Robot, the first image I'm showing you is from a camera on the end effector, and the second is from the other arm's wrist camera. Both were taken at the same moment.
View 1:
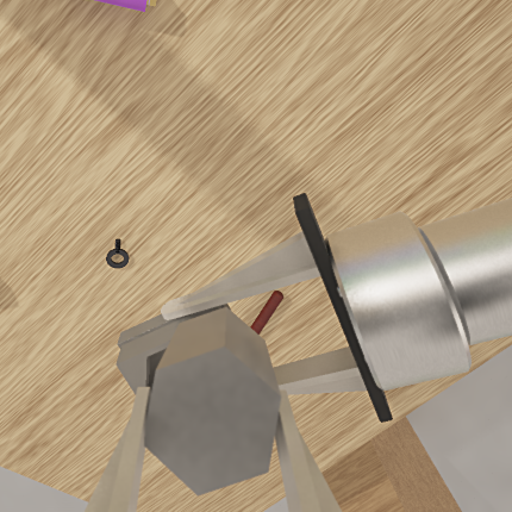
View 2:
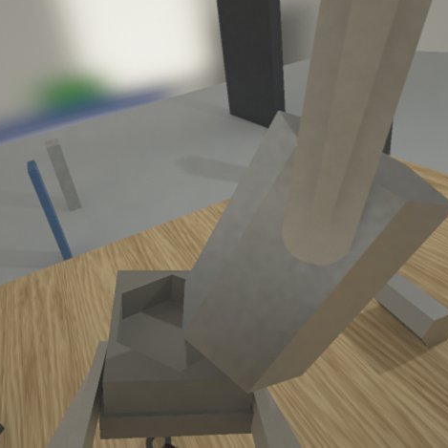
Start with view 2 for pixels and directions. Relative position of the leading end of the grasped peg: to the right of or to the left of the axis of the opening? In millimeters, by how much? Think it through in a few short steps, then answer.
Leading end at (239, 325), opening at (175, 315)
Gap along the axis ≈ 16.1 mm
Pushed straight in, it lands at (233, 365)
Its miss has a component of 62.5 px to the right
Scale that way ≈ 3.09 px/mm
Offset = 62.5 / 3.09 = 20.2 mm
=> 20.2 mm right
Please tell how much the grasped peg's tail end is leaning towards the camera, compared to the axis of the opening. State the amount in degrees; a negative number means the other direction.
2
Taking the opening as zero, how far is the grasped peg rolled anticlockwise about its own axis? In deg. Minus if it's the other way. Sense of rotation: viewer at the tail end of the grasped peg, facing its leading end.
-7
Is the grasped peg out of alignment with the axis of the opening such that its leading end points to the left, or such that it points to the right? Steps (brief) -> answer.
Leading end at (239, 325)
20 mm back along its center line: (274, 276)
If it were straight, that would be at (249, 267)
The difference has a component of 26.3 px to the right
At about 3.95 px/mm, that's 26.3 / 3.95 = 6.7 mm
Its tail end leans asin(6.7 / 20) = 20° that way, so its leading end points to the left
=> Left
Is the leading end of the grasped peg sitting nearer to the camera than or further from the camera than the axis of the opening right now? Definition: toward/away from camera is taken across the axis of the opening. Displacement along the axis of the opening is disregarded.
Nearer
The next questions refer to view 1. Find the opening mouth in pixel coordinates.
(190, 381)
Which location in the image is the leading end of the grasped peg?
(217, 356)
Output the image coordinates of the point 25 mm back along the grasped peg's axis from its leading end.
(215, 379)
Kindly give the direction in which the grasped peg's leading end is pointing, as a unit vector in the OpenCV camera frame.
[0.06, 0.07, 1.00]
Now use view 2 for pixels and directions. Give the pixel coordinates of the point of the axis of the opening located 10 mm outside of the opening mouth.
(176, 292)
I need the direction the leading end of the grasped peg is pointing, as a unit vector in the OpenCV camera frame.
[-0.37, 0.81, 0.46]
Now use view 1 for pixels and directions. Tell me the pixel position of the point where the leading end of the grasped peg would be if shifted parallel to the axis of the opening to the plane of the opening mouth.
(216, 333)
